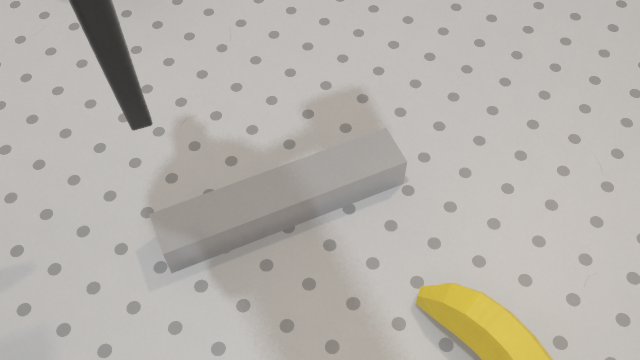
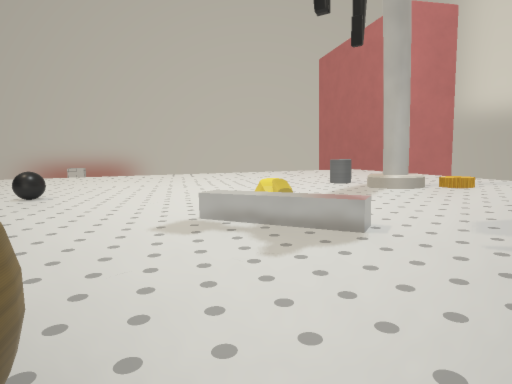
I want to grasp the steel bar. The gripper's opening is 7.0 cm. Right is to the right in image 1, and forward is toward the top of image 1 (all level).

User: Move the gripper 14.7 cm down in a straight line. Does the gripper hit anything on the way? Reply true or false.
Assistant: true
